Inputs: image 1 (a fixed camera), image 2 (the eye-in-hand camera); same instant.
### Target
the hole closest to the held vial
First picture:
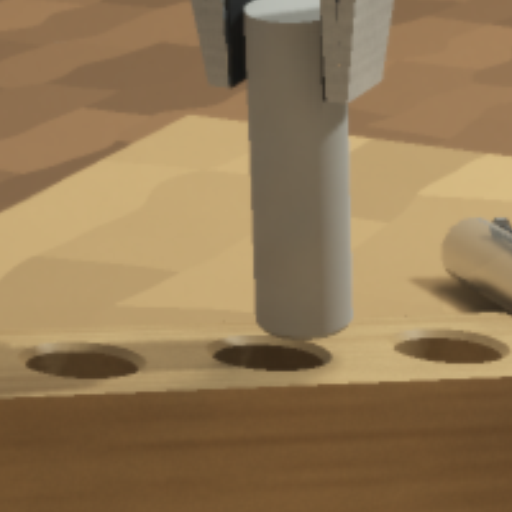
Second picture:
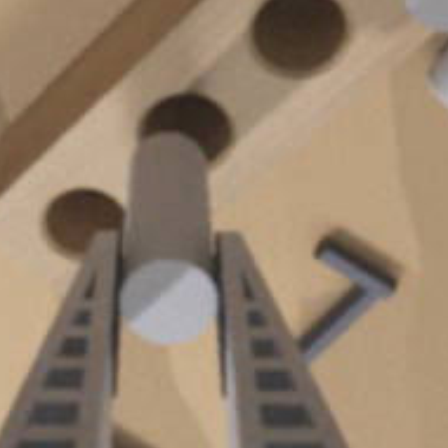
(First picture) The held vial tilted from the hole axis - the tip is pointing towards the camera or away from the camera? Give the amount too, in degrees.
7° away
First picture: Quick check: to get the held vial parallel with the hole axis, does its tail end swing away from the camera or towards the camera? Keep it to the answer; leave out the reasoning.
away
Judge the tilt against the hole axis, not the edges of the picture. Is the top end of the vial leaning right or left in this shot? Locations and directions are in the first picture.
Left.
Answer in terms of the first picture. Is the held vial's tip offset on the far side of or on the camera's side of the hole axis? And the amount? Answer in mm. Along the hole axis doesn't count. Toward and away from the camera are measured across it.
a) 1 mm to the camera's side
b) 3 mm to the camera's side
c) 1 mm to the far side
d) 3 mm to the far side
d
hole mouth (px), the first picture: [268, 352]
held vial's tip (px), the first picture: [304, 323]
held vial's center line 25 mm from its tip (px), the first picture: [299, 175]
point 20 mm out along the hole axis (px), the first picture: [277, 230]
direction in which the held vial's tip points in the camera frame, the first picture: [0.04, 0.91, 0.42]
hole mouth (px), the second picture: [186, 134]
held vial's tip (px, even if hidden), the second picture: [168, 166]
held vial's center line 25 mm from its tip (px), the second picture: [168, 224]
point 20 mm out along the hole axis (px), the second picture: [185, 191]
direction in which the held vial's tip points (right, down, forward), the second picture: [0.05, -0.41, 0.91]
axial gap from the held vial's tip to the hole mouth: 5 mm
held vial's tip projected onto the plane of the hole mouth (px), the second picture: [168, 154]
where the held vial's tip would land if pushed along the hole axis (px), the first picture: [302, 350]
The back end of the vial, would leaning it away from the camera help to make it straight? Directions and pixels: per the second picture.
Yes
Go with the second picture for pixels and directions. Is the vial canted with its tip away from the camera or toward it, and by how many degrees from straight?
Tip away from the camera, 9°
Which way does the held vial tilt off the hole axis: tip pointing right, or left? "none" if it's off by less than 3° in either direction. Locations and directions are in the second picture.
none
